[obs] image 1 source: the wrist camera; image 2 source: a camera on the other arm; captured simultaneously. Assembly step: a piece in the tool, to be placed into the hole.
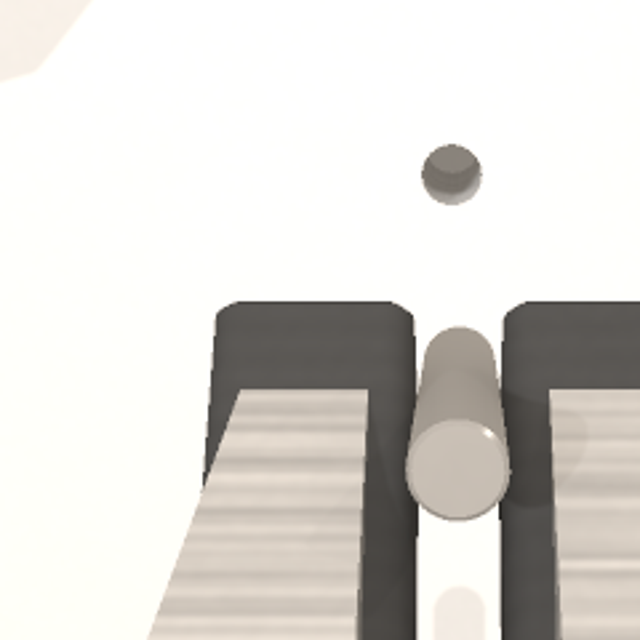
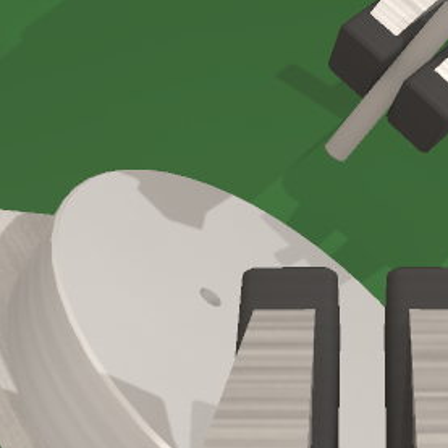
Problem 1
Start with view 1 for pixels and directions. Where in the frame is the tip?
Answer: (459,362)
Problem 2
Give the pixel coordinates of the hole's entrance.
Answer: (451,175)
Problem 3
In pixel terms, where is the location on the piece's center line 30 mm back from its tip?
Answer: (458,466)
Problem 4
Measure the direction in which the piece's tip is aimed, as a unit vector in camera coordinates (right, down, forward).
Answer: [0.00, -0.24, 0.97]
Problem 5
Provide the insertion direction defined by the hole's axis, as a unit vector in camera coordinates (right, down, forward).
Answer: [0.00, -0.36, 0.93]
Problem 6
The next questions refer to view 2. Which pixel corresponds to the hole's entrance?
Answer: (210,297)
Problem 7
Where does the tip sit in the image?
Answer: (334,153)
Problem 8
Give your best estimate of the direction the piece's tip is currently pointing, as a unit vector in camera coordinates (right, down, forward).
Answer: [-0.60, 0.60, 0.53]
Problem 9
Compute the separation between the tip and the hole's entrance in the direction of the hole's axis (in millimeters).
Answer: 31.8 mm
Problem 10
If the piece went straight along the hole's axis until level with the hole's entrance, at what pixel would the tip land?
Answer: (222,288)
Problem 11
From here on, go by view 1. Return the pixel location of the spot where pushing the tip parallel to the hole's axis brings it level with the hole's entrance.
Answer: (458,251)
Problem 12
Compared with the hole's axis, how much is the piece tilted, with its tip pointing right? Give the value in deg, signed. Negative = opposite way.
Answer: 0
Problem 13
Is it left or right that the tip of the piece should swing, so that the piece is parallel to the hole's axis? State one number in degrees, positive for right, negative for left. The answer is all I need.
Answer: 0
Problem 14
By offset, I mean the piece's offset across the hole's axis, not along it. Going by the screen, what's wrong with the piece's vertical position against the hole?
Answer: It's low
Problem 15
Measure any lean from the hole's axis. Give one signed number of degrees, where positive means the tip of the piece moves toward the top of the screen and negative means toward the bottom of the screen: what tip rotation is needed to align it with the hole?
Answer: 7
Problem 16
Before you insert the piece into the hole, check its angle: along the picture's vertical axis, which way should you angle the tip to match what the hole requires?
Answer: Up
